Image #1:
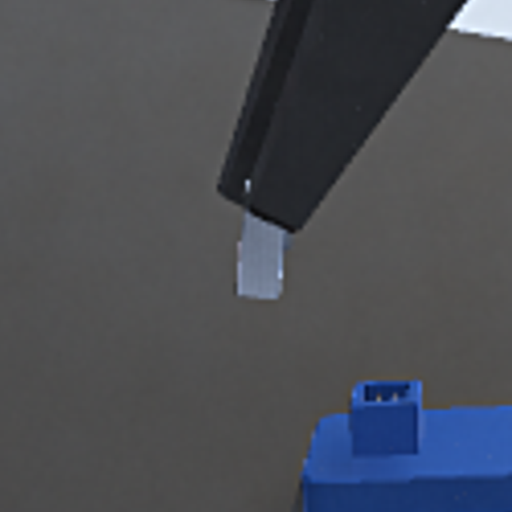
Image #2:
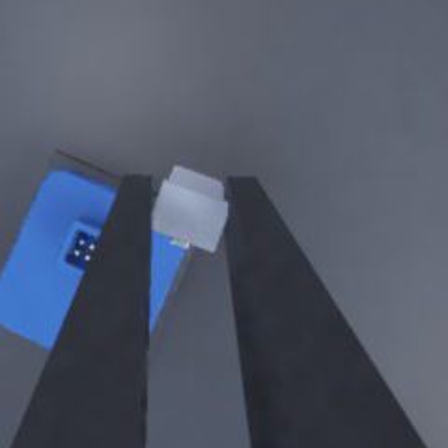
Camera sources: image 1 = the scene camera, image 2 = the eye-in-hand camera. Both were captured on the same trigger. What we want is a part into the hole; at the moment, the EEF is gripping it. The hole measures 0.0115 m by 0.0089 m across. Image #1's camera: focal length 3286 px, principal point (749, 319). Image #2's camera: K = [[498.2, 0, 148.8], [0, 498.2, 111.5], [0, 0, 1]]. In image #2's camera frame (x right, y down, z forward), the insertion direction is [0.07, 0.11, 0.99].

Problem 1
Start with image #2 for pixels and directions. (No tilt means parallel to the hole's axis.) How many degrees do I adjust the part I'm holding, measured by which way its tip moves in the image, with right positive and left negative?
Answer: -3.1°

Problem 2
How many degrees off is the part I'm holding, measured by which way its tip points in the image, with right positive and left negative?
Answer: 3.1°

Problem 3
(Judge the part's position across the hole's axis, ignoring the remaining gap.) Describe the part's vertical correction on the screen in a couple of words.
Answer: Move it down

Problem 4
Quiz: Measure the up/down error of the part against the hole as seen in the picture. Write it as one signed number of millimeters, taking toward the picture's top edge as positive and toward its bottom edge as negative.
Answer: +16.6 mm

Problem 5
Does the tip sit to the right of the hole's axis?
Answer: yes

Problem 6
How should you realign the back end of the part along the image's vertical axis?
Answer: Tilt it up

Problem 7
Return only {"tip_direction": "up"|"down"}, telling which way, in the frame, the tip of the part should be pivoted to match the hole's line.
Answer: {"tip_direction": "down"}

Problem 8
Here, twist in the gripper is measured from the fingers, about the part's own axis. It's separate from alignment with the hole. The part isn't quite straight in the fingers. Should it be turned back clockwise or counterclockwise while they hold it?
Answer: It should be turned back counterclockwise, 18.4 degrees.

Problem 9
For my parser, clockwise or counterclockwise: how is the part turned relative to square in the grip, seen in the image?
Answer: clockwise

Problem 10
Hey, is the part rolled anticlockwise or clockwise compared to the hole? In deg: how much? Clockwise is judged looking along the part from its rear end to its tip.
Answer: 3.6° anticlockwise
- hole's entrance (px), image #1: (385, 391)
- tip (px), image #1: (258, 291)
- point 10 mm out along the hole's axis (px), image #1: (382, 342)
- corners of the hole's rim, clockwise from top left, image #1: (364, 384), (410, 382), (406, 399), (360, 401)
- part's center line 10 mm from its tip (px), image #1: (263, 242)
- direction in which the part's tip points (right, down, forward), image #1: [-0.14, 0.96, 0.25]
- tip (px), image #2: (192, 191)
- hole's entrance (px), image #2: (90, 254)
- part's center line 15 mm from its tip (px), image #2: (190, 208)
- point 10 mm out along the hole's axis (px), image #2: (82, 261)
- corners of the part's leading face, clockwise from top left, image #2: (175, 164), (223, 182), (210, 218), (162, 200)
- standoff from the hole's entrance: 16.9 mm
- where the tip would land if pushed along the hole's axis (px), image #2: (191, 187)
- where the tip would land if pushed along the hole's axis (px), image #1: (264, 372)

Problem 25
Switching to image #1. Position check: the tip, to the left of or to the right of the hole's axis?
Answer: left

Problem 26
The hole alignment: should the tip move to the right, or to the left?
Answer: right

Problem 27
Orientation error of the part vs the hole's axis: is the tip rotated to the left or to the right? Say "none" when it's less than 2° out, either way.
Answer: left

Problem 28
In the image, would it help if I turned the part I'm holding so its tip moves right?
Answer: Yes
